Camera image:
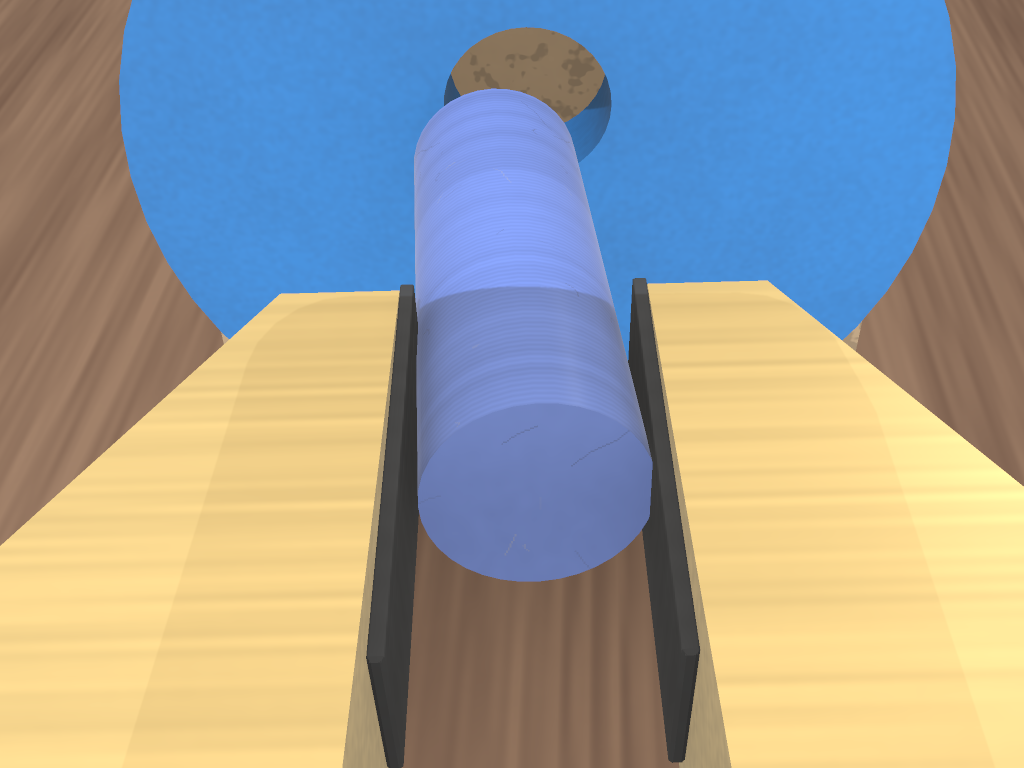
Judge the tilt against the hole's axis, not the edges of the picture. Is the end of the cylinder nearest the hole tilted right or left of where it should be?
left
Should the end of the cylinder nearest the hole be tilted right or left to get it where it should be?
right
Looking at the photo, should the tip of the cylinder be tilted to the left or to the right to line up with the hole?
To the right.
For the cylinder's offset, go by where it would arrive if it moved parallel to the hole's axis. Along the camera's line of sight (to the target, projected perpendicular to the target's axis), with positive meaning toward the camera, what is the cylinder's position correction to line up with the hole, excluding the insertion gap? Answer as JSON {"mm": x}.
{"mm": 3.6}
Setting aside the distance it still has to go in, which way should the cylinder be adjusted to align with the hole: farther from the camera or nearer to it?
Nearer
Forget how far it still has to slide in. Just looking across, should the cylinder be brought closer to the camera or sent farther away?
closer
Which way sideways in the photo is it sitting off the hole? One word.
left
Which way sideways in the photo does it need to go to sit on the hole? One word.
right
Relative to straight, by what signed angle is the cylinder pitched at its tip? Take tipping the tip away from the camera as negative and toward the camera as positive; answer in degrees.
-4.7°
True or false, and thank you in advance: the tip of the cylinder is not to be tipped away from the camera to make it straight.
True
